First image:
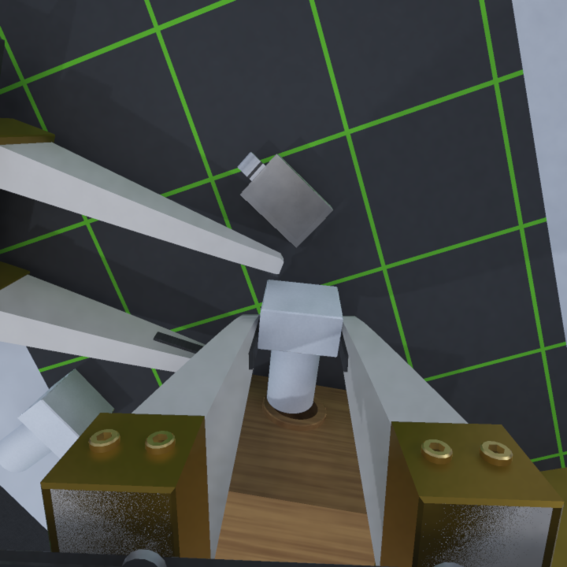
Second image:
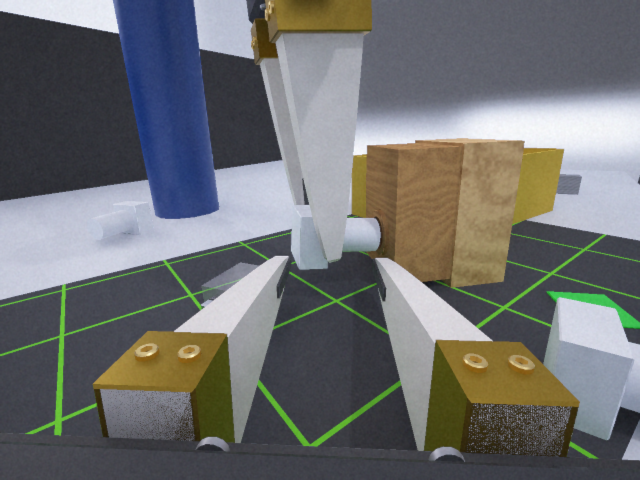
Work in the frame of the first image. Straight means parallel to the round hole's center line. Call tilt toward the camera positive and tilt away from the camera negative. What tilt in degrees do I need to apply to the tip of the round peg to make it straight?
+6°
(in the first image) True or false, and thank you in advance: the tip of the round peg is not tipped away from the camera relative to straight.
False
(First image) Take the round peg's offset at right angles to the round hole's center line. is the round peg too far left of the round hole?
yes
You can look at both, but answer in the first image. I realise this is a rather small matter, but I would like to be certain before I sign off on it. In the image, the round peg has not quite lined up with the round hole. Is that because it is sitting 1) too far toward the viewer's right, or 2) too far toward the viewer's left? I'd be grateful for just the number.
2
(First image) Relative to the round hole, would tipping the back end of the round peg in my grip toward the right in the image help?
Yes
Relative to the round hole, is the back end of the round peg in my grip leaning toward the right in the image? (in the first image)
No
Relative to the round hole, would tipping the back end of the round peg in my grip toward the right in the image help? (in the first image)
Yes
